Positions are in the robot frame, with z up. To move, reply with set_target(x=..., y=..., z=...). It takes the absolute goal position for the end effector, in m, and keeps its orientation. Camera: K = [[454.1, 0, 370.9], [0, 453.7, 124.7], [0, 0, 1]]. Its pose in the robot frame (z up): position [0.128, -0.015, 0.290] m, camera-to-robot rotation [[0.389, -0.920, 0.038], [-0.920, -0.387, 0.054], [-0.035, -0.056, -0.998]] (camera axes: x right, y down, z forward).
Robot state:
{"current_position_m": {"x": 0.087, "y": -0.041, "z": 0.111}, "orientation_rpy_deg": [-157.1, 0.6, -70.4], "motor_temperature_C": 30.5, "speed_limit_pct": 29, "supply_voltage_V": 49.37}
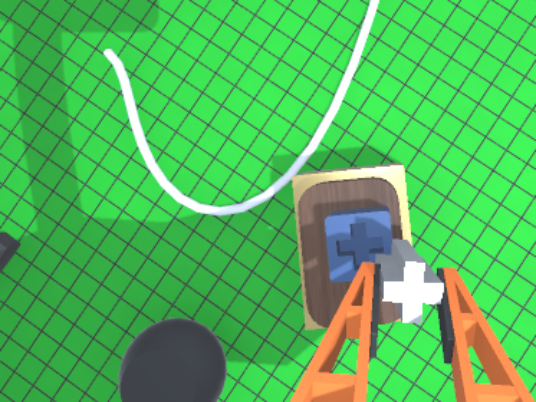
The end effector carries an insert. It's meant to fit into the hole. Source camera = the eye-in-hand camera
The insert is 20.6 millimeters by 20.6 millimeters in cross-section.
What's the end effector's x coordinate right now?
0.087
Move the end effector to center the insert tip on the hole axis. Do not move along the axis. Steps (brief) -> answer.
Now at {"x": 0.087, "y": -0.041, "z": 0.111}
Move by {"x": 0.000, "y": 0.019, "z": 0.000}
x: 0.087 + 0.000 = 0.087
y: -0.041 + 0.019 = -0.022
z: 0.111 + 0.000 = 0.111
Answer: set_target(x=0.087, y=-0.022, z=0.111)
